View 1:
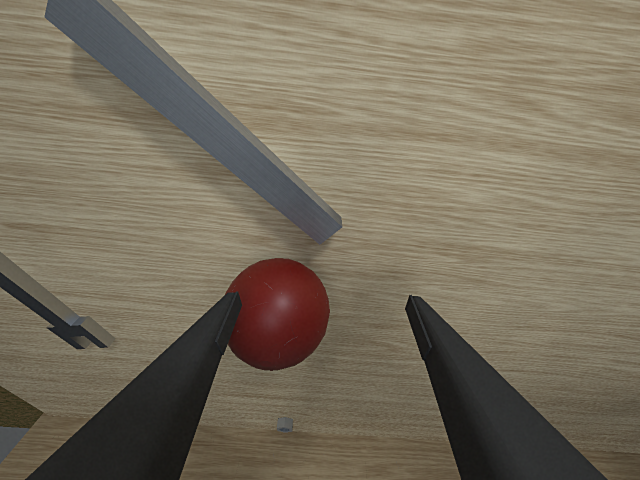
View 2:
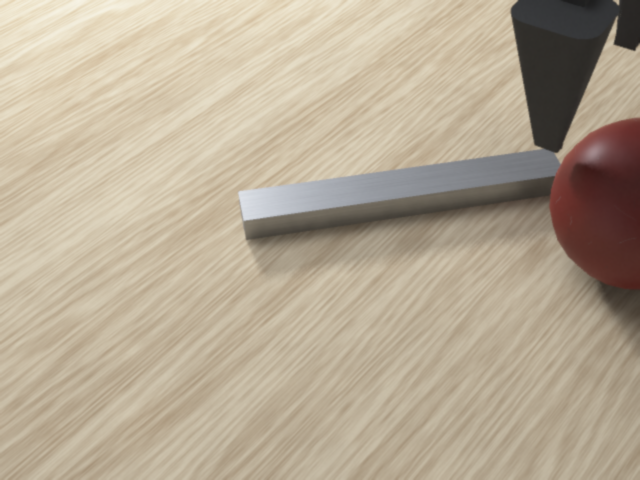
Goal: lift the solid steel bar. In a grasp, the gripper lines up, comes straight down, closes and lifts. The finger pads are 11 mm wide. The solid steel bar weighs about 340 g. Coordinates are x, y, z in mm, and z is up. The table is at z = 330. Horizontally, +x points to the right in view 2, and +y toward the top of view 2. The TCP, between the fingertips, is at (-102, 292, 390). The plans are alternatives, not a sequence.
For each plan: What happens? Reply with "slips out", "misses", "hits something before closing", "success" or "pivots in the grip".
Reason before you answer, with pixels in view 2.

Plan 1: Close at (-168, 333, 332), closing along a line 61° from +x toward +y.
Open fingertips: (394, 186) and (460, 95)
Their height above the table: 2 mm
Way in: a finger hits the solid steel bar at (390, 170).
Answer: hits something before closing

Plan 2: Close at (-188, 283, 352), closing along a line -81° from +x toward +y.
Open fingertips: (380, 116) and (419, 234)
Their height above the table: 22 mm
Way in: clear.
Between the pads: nothing. They close 9 mm short of it.
Answer: misses

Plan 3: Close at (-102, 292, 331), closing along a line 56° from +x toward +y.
Open fingertips: (529, 241) and (598, 143)
Their height above the table: 1 mm
Way in: a finger hits the ball at (554, 181).
Answer: hits something before closing
